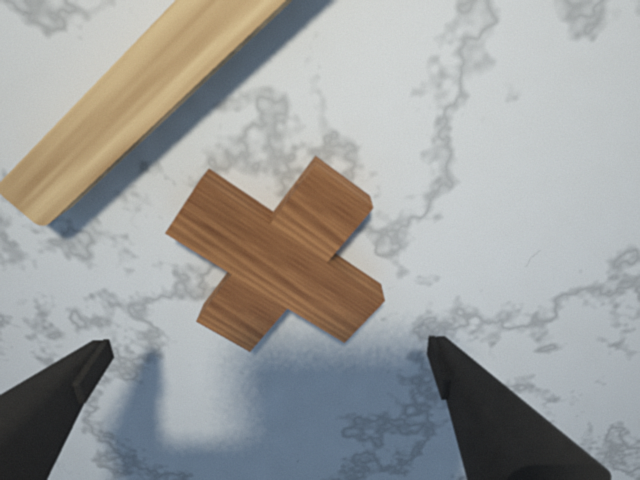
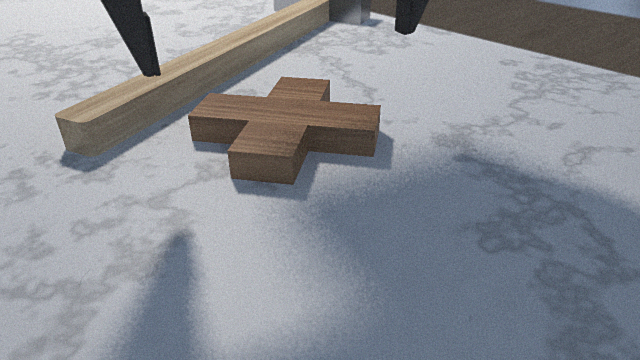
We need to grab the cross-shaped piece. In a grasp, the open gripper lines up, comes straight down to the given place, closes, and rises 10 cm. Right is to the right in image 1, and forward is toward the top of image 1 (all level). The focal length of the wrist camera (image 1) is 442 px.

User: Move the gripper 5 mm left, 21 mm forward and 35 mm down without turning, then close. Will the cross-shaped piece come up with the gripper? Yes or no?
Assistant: Yes

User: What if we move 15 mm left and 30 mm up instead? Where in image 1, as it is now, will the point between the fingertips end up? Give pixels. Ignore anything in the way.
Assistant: (199, 419)

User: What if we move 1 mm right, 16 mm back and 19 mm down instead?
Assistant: (280, 347)
